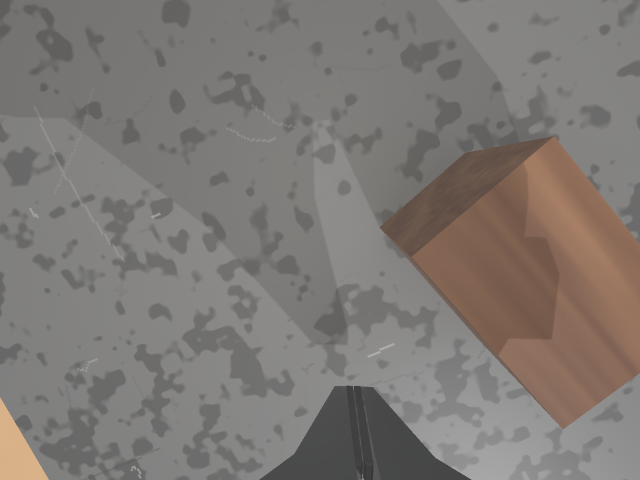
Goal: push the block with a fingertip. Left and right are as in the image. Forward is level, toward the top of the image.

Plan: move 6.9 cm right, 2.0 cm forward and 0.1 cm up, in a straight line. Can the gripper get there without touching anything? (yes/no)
no

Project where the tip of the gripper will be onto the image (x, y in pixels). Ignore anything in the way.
(599, 328)
